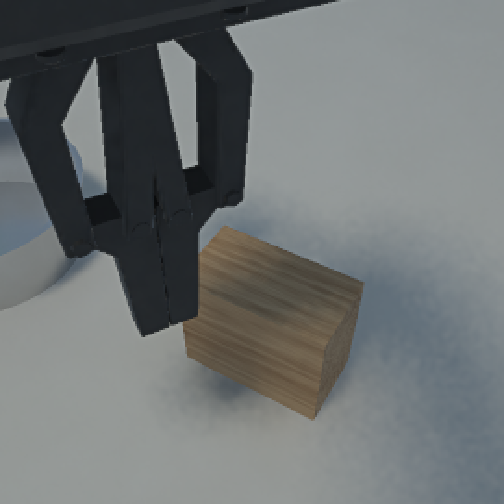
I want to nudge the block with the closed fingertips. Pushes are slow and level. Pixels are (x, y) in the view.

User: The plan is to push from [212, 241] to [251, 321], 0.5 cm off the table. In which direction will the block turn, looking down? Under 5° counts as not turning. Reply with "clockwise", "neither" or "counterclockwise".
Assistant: counterclockwise
